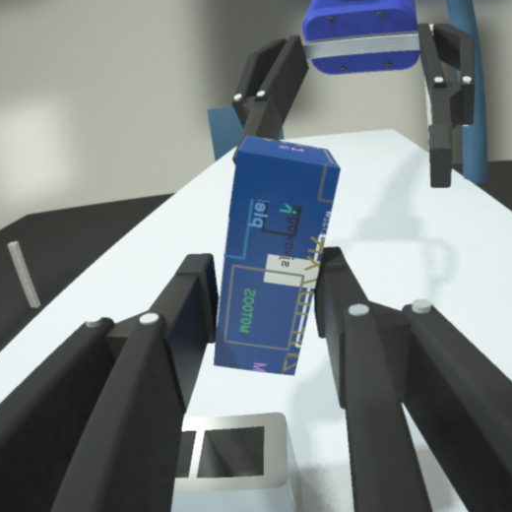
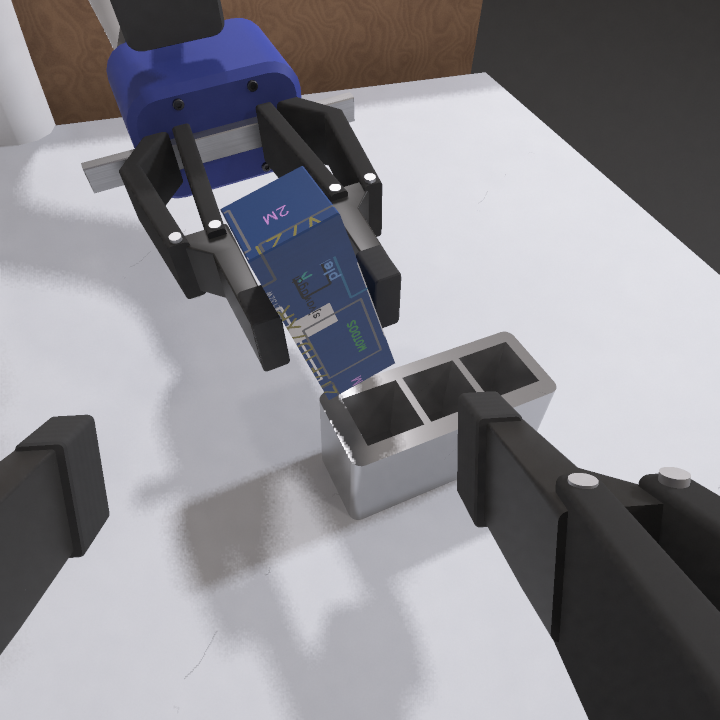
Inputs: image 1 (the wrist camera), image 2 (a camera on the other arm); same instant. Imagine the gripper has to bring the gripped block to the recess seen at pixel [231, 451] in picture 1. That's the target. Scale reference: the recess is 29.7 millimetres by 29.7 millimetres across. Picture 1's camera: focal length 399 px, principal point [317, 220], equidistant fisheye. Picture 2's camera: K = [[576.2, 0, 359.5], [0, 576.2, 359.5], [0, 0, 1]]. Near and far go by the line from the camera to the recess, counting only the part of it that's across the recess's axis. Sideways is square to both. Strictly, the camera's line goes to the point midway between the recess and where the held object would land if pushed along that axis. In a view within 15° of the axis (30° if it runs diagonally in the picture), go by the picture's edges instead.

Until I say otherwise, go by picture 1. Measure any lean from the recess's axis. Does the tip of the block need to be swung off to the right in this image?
Yes.

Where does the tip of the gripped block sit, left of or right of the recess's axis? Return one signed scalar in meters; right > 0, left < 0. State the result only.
0.022

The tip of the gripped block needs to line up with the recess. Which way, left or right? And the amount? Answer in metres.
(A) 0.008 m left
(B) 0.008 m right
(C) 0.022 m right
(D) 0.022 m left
D
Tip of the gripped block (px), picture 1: [255, 347]
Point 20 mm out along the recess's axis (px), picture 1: [220, 423]
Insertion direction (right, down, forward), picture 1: [0.11, 0.94, 0.33]
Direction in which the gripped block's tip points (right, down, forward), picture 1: [-0.20, 0.93, 0.32]
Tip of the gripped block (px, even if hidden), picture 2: [347, 357]
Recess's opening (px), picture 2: [382, 411]
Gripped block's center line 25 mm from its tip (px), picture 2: [328, 317]
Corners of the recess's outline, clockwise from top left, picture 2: [341, 398], [395, 380], [424, 424], [367, 446]
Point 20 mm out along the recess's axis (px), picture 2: [384, 385]
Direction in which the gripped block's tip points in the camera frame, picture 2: [0.25, 0.56, 0.79]
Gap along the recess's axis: 0.055 m
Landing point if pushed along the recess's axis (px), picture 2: [345, 435]
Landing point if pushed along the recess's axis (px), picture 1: [278, 438]

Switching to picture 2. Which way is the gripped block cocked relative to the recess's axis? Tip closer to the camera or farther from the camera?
Farther

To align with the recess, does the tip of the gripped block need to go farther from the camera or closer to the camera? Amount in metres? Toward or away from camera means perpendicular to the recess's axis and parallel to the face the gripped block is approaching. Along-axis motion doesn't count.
0.015 m farther

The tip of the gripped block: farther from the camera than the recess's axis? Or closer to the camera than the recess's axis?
Closer
